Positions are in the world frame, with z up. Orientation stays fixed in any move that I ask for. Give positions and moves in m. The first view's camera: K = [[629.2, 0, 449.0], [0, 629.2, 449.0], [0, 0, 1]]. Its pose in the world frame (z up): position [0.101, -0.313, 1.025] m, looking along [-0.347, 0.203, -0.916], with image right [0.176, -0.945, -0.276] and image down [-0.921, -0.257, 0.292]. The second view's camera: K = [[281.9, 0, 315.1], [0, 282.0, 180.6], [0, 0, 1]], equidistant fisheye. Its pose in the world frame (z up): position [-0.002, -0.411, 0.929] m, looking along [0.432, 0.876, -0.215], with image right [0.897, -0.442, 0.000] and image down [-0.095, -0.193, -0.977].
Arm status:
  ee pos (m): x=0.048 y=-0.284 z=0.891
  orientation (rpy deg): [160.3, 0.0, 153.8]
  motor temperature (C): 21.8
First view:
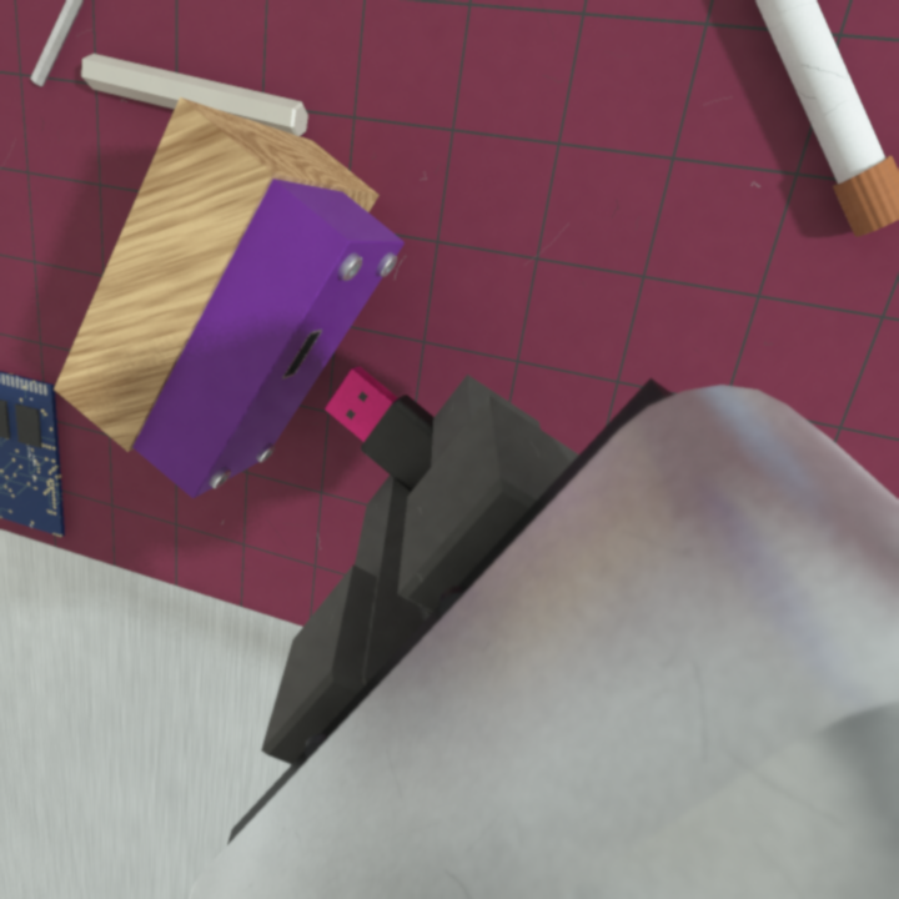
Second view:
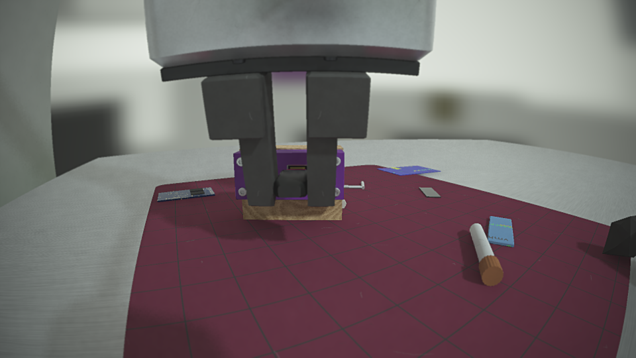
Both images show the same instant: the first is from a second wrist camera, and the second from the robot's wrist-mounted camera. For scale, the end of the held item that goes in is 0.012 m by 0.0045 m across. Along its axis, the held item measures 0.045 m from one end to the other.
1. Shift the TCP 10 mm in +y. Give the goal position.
x=0.048 y=-0.274 z=0.891
